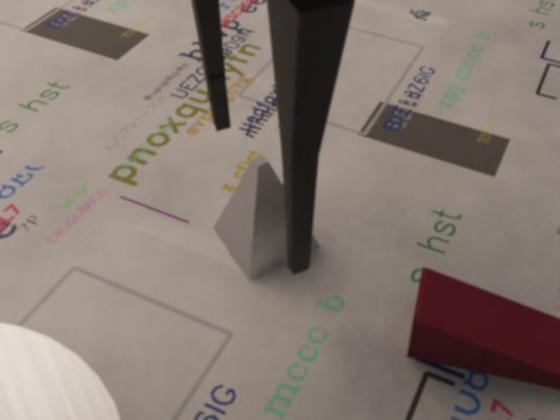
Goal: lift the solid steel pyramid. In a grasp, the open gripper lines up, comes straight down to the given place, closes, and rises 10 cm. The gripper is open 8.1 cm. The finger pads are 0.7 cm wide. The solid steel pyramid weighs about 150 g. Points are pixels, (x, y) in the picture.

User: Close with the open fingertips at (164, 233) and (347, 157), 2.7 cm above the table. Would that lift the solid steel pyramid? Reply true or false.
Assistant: true
